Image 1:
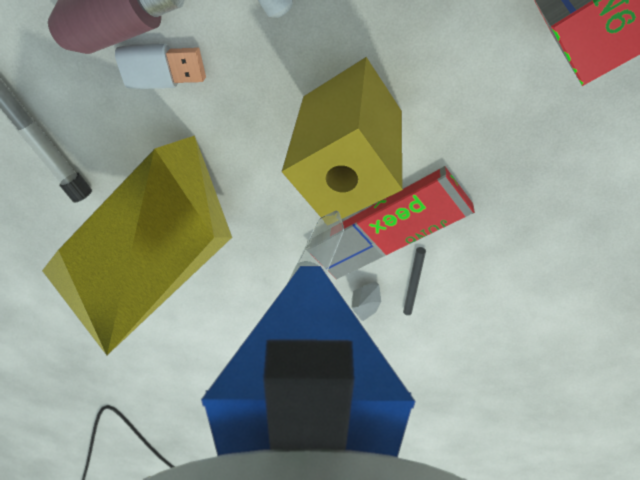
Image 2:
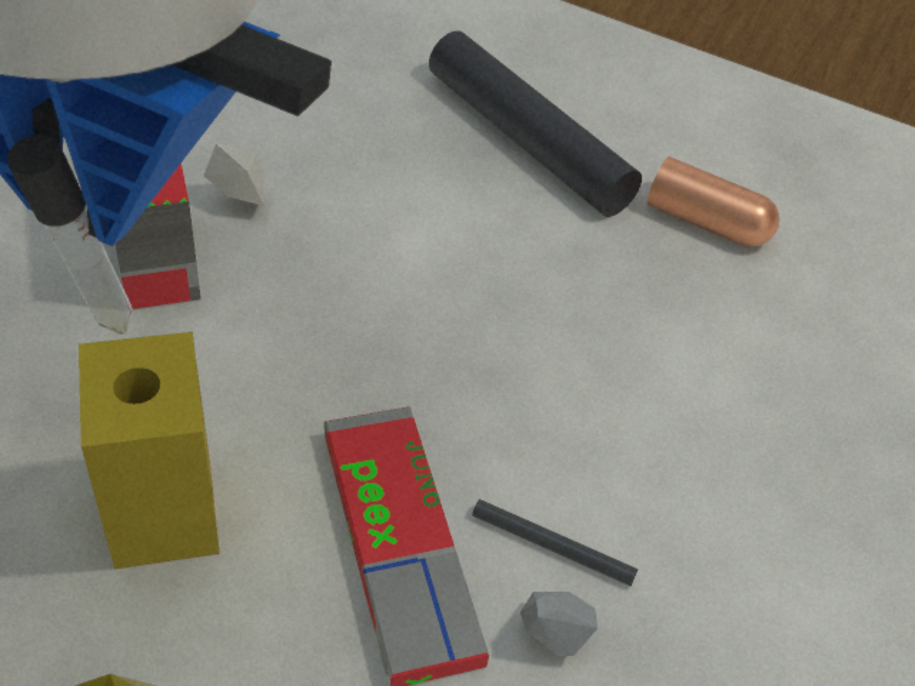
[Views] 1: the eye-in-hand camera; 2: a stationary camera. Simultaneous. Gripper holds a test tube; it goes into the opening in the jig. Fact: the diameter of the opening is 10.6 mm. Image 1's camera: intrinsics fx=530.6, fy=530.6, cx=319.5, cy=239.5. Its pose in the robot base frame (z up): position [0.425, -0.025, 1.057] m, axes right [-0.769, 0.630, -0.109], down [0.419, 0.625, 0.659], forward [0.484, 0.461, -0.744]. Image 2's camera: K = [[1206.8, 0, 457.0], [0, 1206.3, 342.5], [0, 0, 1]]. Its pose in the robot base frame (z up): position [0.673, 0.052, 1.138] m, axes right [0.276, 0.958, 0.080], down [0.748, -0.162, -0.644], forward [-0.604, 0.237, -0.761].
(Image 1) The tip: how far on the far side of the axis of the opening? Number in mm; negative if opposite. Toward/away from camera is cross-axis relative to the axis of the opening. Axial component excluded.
-0.8

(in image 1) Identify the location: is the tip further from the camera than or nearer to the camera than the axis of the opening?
Nearer

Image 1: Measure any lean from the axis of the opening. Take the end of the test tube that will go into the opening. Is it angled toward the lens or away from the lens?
Away from the lens
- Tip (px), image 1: (336, 213)
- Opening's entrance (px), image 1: (341, 179)
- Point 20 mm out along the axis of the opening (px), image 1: (336, 218)
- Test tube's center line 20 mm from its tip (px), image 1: (317, 254)
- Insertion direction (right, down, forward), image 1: [0.11, -0.66, 0.74]
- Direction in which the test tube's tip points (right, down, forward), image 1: [0.27, -0.59, 0.76]
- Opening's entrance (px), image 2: (136, 385)
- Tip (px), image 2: (122, 330)
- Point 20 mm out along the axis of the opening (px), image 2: (125, 328)
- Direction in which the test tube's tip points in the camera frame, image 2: [0.04, 0.54, 0.84]
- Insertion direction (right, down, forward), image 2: [-0.08, 0.64, 0.76]
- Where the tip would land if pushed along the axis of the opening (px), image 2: (133, 384)
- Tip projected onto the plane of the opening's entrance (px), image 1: (341, 176)
